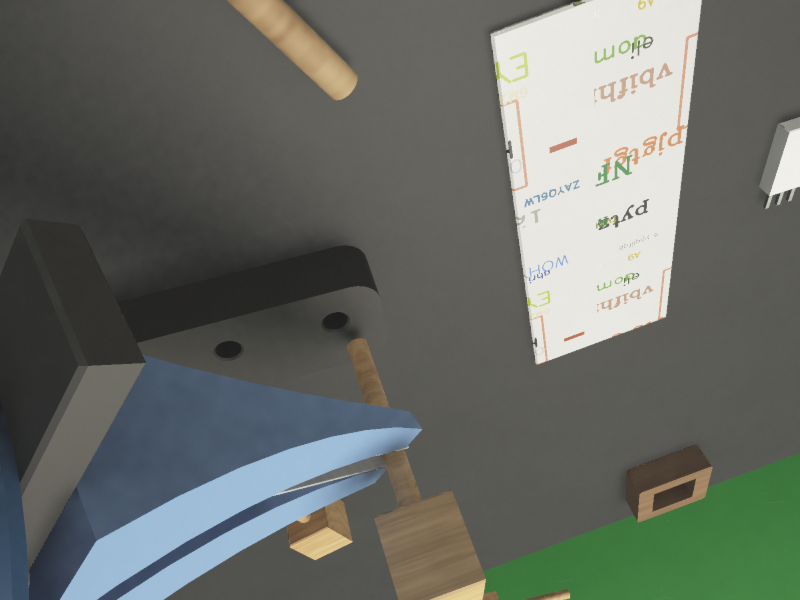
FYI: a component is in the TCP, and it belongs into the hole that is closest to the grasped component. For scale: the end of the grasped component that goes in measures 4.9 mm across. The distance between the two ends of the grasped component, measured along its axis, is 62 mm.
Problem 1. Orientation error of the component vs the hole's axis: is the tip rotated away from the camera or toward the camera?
Toward
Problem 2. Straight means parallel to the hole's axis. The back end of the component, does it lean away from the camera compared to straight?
Yes
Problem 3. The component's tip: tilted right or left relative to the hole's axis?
Left
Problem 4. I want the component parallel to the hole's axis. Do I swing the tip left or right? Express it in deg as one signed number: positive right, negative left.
2
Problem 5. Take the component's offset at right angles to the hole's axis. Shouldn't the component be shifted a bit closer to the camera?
Yes
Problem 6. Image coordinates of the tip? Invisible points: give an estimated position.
(356, 344)
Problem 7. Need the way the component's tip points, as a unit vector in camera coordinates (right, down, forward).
[-0.31, -0.75, 0.58]
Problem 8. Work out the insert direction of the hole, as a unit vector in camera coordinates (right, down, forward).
[-0.26, -0.69, 0.68]
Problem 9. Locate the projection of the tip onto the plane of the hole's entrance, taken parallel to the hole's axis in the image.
(354, 336)
